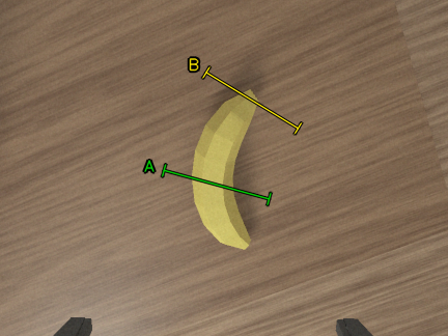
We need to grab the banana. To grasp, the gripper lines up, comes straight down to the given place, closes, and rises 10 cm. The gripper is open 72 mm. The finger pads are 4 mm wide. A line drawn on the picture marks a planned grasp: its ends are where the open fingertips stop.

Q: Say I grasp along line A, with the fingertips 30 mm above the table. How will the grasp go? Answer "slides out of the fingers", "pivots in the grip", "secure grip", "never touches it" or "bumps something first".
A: never touches it
